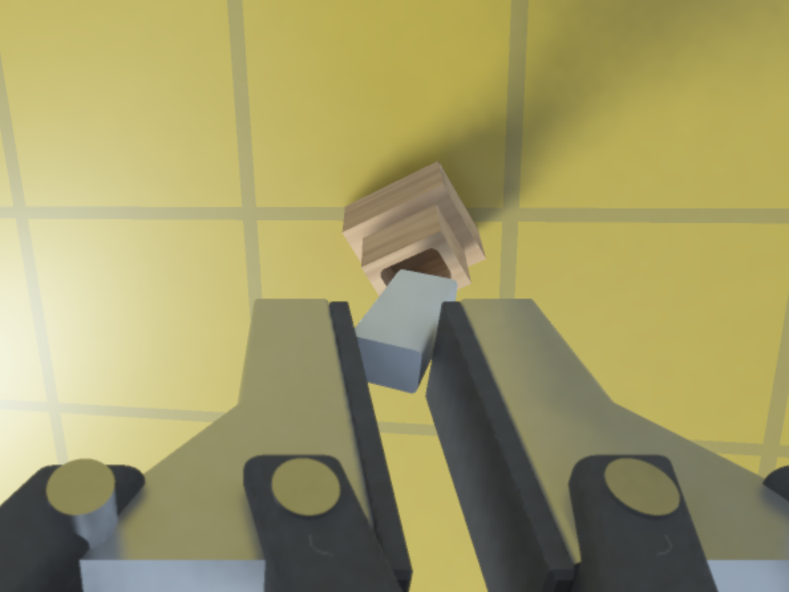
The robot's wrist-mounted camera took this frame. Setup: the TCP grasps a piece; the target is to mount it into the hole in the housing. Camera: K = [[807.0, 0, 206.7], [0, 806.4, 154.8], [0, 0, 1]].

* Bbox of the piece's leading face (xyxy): [394, 268, 458, 314]

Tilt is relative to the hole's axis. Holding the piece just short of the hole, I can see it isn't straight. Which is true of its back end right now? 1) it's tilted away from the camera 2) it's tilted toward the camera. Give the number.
2

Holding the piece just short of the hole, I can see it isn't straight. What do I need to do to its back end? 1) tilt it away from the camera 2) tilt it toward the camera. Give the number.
1
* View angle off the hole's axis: 28 degrees
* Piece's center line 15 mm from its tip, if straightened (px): (433, 362)
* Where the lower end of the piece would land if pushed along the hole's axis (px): (423, 274)
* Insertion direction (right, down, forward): [0.20, -0.33, 0.92]
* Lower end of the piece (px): (425, 291)

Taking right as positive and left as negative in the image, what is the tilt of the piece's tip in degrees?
11°

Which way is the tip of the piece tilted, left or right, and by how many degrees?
Right, 11 degrees

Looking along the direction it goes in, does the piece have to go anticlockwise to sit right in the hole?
Yes

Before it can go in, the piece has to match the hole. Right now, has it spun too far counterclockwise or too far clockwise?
clockwise
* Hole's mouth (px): (415, 275)
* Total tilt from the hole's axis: 17 degrees
